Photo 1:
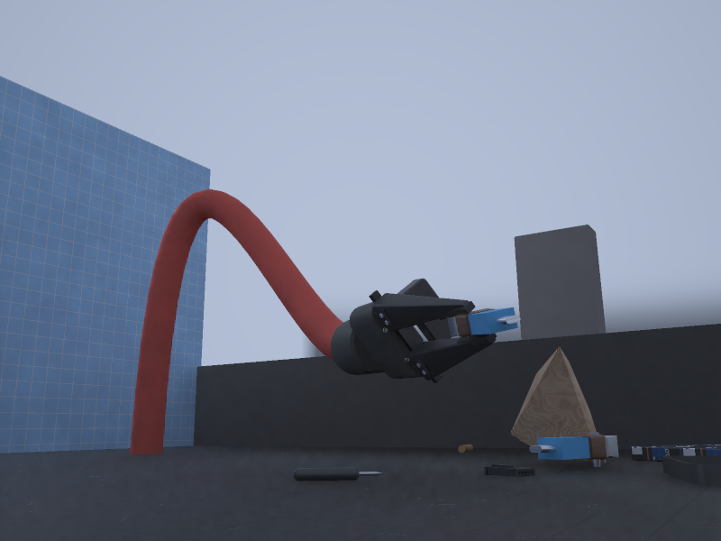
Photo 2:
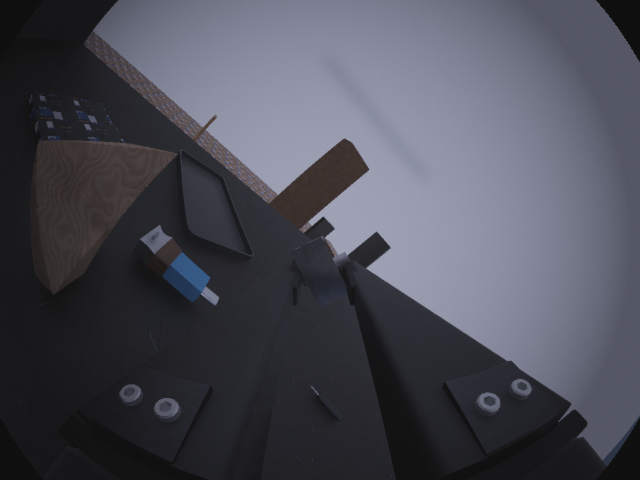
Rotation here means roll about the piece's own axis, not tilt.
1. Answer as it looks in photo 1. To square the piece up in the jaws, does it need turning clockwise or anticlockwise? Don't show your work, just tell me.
anticlockwise

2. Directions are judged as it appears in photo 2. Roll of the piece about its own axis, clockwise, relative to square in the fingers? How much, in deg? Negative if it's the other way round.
-27

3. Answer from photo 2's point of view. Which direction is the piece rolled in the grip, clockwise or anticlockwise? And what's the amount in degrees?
27° anticlockwise

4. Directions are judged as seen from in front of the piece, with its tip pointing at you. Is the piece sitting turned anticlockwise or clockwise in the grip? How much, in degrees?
27° clockwise

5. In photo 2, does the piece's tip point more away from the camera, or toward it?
away
